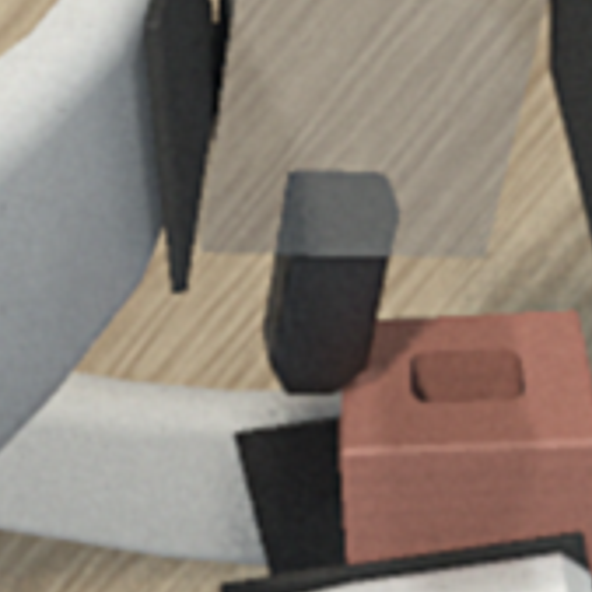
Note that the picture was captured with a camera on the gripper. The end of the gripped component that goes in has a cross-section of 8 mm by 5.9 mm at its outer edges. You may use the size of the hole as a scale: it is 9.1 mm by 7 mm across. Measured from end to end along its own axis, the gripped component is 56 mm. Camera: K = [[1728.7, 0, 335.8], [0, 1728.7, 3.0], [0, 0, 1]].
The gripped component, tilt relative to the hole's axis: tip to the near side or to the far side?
far side
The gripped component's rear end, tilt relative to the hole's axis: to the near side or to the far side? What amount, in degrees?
near side, 6 deg
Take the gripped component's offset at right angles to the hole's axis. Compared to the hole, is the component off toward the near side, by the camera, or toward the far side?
Toward the near side, 0.8 mm.
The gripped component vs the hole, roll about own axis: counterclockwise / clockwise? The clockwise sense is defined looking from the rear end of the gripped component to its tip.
counterclockwise
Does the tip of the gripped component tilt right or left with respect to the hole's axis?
left
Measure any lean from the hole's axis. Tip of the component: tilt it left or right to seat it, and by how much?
Right by 12°
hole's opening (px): [466, 375]
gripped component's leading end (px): [308, 380]
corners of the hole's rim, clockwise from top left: [408, 352], [519, 347], [527, 399], [411, 404]
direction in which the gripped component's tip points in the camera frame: [-0.15, 0.86, 0.48]
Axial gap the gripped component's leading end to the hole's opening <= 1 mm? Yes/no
yes
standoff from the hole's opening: 0.7 mm
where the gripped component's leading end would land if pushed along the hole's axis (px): [308, 388]
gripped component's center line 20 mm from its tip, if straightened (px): [292, 159]
